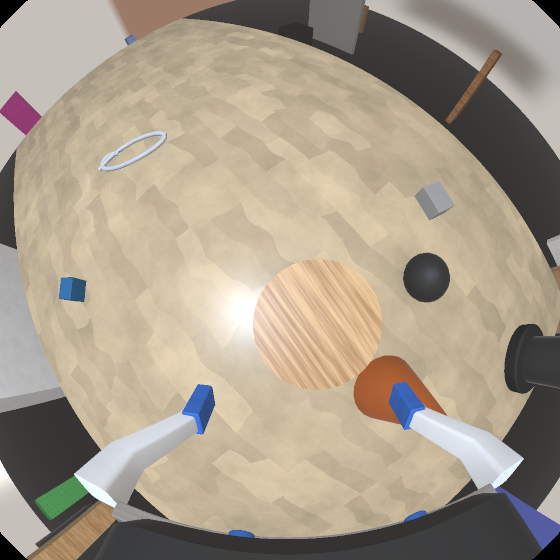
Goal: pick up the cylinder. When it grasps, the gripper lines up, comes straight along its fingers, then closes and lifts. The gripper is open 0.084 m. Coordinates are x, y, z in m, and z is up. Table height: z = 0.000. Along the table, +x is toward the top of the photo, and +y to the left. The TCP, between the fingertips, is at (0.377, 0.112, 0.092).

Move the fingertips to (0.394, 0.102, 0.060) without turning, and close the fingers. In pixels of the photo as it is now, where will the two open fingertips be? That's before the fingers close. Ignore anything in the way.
(246, 351) and (385, 349)

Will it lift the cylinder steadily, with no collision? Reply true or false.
true
